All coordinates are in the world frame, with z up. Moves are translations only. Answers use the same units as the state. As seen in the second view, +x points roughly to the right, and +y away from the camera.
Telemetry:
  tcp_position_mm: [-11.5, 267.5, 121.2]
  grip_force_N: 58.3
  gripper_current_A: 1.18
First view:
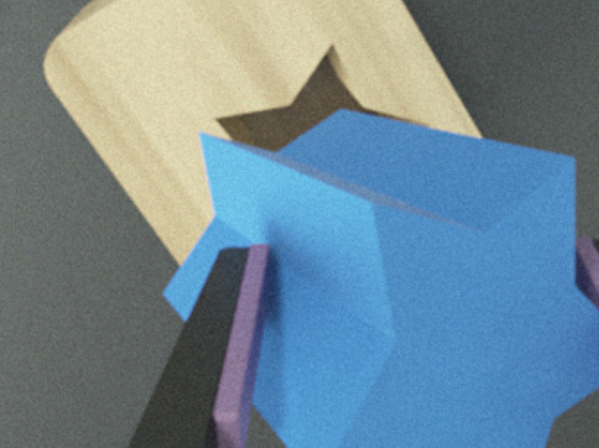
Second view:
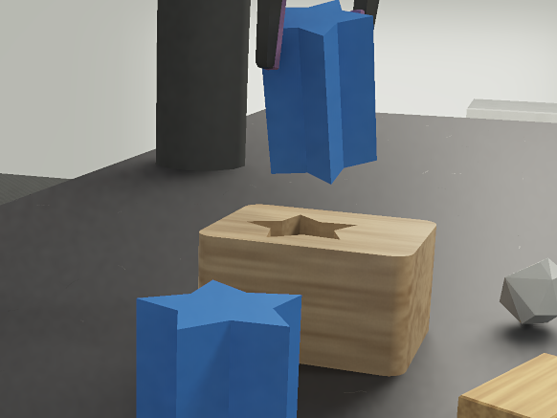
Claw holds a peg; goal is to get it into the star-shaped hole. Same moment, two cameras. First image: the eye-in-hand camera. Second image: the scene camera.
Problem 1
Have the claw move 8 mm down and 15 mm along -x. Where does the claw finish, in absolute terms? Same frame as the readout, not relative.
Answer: [-26.5, 267.5, 113.2]
